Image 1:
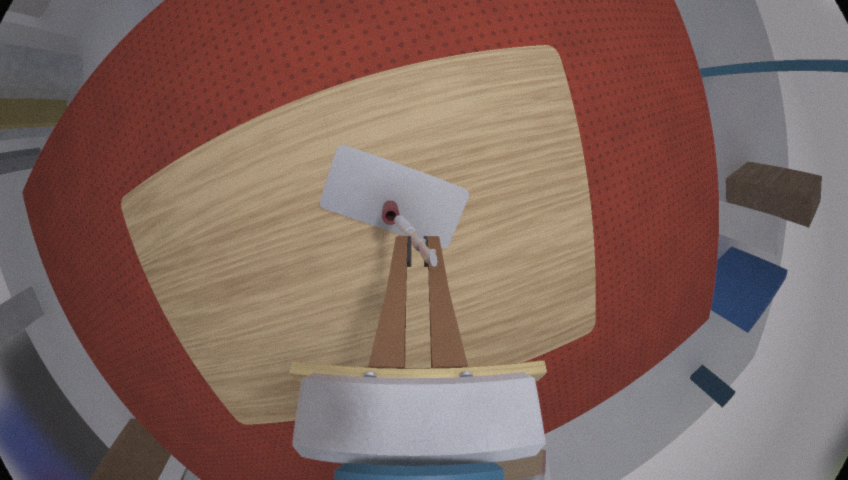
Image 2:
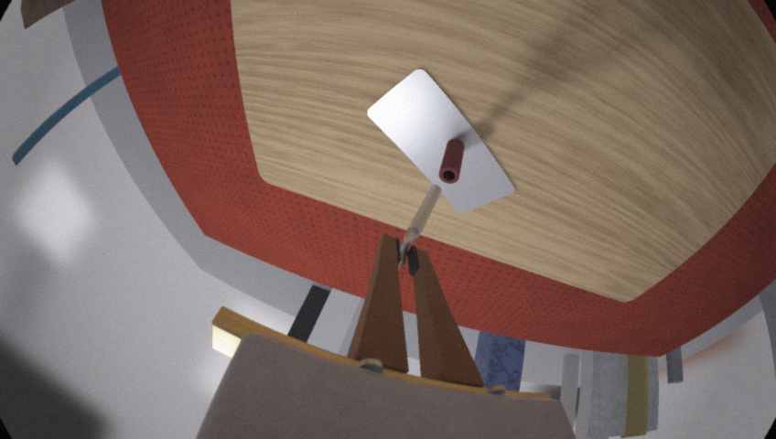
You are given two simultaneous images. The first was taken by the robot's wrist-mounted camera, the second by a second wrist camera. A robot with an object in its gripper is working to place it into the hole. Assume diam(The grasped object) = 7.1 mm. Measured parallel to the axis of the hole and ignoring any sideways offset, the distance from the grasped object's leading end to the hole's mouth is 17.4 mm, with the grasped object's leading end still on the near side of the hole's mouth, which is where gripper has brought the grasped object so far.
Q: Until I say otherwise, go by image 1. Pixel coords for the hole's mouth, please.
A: (390, 216)
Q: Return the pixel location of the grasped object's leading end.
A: (399, 220)
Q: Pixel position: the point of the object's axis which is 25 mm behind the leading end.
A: (406, 228)
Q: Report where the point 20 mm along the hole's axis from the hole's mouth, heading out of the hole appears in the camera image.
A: (391, 221)
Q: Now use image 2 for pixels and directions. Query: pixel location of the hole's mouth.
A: (448, 175)
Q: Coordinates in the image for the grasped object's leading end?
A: (436, 188)
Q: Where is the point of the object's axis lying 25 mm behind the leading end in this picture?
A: (422, 215)
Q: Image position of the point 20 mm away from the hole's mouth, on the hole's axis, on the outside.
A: (444, 196)
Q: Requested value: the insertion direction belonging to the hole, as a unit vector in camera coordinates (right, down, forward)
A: [0.31, -0.72, 0.63]
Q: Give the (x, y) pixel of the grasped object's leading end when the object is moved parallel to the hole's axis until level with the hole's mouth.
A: (441, 171)
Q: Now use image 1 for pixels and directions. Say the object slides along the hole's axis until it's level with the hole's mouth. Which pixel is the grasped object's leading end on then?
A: (398, 215)
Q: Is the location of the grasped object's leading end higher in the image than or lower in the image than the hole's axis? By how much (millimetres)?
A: 0.3 mm higher
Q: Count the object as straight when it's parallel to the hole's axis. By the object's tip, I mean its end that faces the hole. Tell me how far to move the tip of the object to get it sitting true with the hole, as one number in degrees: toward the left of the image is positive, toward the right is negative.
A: -8°
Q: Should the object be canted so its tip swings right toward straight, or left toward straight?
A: Right
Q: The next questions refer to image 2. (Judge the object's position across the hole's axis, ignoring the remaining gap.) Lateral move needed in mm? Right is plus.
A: 5.4 mm
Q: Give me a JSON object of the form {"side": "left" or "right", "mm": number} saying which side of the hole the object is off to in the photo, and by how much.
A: {"side": "left", "mm": 5.4}
